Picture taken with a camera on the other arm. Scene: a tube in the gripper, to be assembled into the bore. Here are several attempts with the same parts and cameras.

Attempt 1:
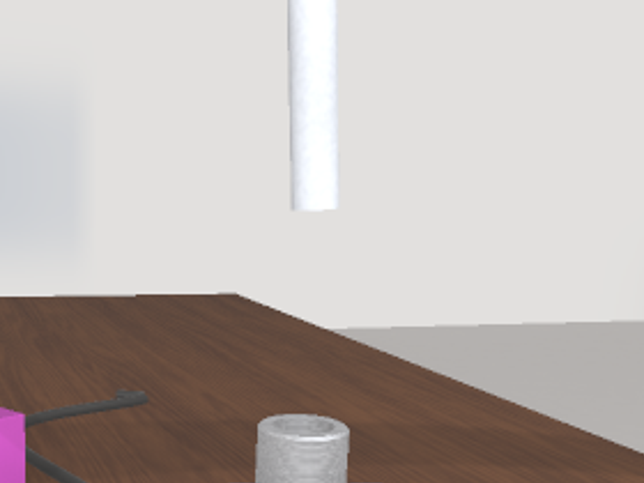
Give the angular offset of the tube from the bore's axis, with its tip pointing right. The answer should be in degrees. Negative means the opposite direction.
+4
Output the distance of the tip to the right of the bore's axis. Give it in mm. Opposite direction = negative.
-0.1
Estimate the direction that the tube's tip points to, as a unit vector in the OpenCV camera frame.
[0.05, 0.96, 0.26]

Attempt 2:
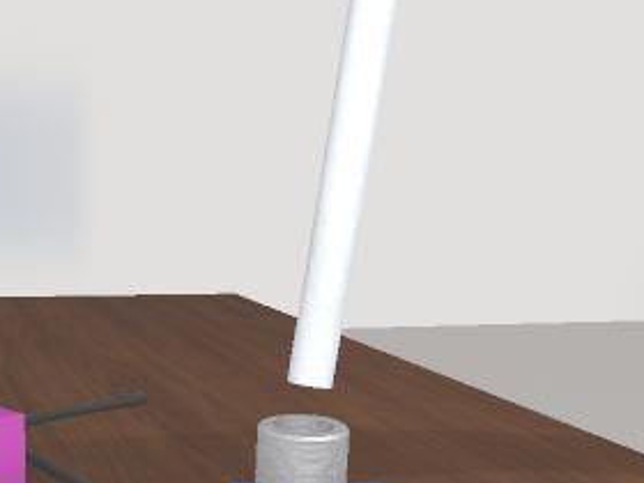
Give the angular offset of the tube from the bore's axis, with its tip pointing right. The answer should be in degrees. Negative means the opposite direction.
-6
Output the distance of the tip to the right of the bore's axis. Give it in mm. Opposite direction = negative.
+0.5
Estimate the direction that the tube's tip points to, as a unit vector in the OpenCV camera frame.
[-0.15, 0.98, 0.17]

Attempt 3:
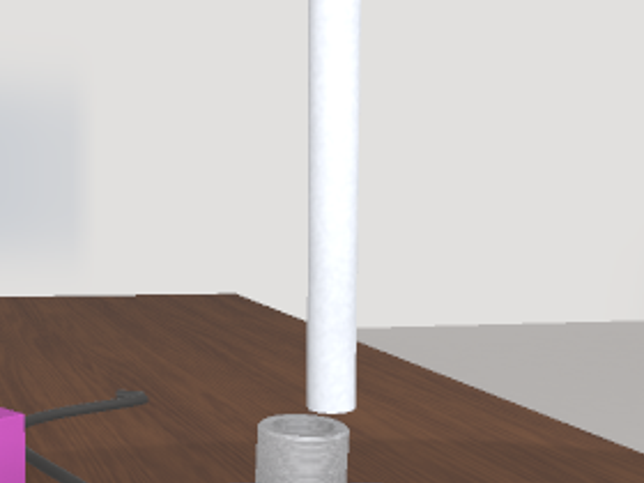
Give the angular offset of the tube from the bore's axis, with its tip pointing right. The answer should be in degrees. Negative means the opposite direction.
+3
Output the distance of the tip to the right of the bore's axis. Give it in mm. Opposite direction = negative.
+3.4
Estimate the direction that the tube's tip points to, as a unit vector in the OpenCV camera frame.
[0.03, 0.96, 0.27]

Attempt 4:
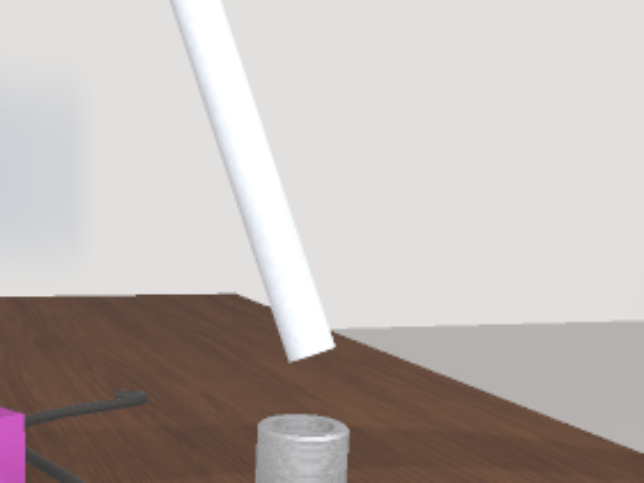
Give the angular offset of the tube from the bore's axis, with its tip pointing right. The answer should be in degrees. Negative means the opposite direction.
+21
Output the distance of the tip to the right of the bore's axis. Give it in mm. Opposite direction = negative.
+0.6
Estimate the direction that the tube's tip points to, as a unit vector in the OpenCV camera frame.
[0.32, 0.95, 0.01]

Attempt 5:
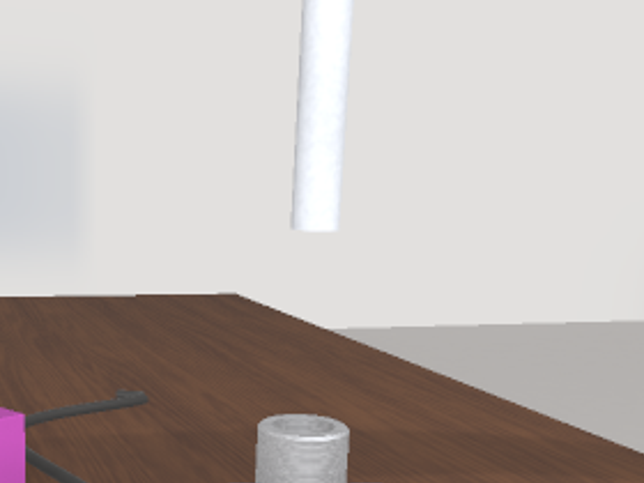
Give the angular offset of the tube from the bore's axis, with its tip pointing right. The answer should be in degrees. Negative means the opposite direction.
0
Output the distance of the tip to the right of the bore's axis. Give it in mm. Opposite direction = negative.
0.0
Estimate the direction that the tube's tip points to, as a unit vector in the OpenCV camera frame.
[-0.03, 0.96, 0.26]
